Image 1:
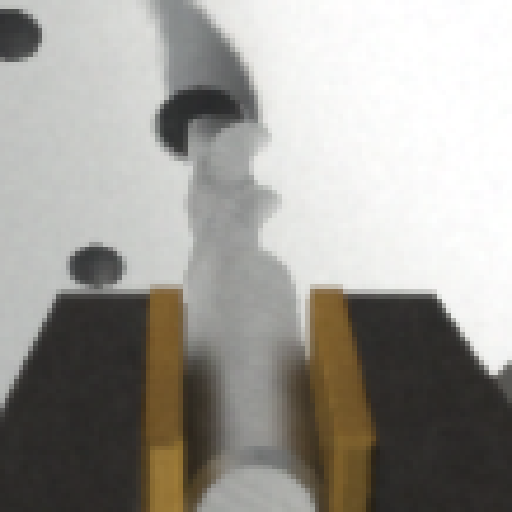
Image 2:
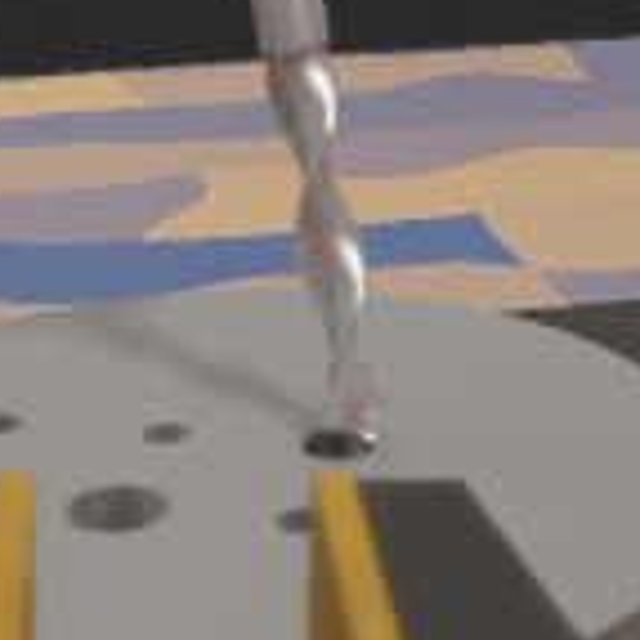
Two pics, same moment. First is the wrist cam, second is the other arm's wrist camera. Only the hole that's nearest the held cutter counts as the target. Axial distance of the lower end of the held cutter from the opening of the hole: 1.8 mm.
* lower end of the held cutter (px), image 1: [229, 135]
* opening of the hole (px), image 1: [200, 126]
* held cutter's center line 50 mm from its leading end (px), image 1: [242, 324]
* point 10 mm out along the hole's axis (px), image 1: [202, 191]
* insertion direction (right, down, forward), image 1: [-0.01, -0.61, 0.79]
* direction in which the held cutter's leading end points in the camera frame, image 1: [0.00, -0.28, 0.96]
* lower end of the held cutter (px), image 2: [358, 424]
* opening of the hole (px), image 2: [337, 443]
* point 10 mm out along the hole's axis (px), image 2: [335, 363]
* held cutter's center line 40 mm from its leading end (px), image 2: [302, 86]
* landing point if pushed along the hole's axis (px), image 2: [358, 438]
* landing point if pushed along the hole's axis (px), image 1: [228, 124]
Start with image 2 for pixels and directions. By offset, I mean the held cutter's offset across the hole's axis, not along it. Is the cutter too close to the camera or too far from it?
Too far
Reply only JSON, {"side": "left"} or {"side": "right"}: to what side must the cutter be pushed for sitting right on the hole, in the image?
{"side": "left"}
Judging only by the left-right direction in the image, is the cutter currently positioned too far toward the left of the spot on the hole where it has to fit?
No
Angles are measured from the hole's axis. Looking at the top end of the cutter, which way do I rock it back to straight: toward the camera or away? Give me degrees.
Toward the camera, 21°
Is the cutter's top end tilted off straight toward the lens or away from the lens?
Away from the lens, 21 degrees.
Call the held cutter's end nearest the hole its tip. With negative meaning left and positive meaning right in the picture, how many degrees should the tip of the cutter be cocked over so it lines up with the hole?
-8°
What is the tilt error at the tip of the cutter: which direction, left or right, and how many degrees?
Right, 8°
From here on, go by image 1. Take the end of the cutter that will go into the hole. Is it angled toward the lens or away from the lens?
Away from the lens
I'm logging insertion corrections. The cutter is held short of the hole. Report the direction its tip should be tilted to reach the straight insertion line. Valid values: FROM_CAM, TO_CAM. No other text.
TO_CAM
